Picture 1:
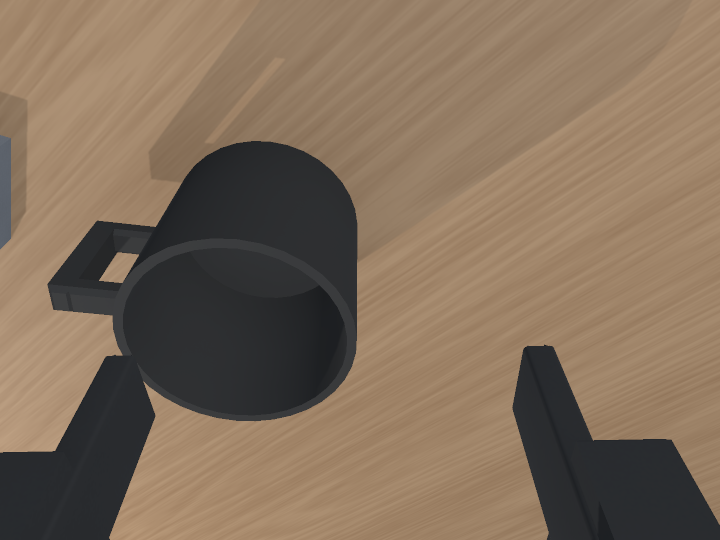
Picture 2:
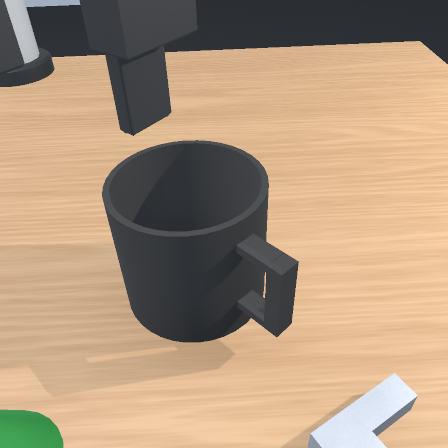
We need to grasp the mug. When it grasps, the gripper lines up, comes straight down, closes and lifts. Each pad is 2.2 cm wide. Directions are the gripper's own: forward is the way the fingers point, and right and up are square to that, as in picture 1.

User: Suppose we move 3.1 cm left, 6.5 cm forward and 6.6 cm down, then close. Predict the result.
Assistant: It slips out as the fingers close.

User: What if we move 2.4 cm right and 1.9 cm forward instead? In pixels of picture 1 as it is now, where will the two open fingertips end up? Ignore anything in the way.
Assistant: (253, 330) and (585, 322)

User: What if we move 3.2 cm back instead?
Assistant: (98, 499) and (553, 491)

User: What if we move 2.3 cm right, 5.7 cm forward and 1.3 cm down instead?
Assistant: (272, 286) and (538, 280)

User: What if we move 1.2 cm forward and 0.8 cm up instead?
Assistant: (154, 325) and (508, 316)

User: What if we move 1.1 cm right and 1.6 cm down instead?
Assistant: (202, 423) and (548, 416)

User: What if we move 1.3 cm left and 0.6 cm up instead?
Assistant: (89, 367) and (465, 359)

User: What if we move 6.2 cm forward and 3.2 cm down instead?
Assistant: (220, 321) and (465, 315)

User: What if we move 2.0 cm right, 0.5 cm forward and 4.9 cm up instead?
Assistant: (191, 197) and (639, 185)
